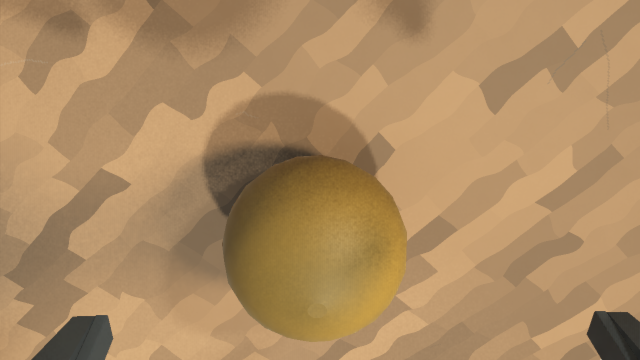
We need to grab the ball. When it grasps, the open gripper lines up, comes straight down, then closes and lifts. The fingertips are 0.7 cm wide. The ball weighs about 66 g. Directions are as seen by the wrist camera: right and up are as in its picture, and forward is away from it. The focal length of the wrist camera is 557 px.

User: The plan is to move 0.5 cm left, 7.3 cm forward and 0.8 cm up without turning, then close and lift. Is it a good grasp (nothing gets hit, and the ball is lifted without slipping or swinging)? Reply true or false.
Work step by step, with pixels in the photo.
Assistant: Open fingertips: (180, 243) and (467, 242)
Their height above the table: 2.7 cm
Way in: clear.
The fingers overlap it by 3.2 cm from their tips.
Width at the pads: 5.9 cm
Once gripped, the pads press on it head-on.
Weight: about 66 g
Center of mass: (315, 246), 0.1 cm horizontally from the middle of where it's gripped
The pads can hold that.
Answer: true

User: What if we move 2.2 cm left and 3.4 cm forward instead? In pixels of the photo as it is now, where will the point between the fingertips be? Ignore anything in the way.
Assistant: (262, 289)

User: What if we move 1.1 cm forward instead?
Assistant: (350, 309)

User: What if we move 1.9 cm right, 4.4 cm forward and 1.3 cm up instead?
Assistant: (410, 235)

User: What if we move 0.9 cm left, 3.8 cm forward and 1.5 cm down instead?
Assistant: (312, 342)

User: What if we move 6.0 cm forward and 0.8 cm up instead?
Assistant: (341, 245)

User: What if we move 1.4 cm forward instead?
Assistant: (349, 307)
